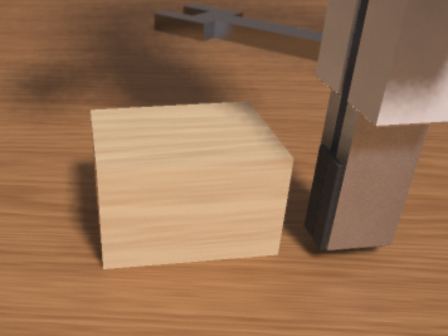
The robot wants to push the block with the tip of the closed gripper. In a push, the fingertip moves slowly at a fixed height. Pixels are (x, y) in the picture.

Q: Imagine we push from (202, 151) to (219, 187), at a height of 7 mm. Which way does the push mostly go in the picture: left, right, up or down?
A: down

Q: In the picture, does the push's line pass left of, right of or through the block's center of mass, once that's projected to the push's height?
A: Right of it

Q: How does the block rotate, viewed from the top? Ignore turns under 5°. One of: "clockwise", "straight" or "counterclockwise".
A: clockwise
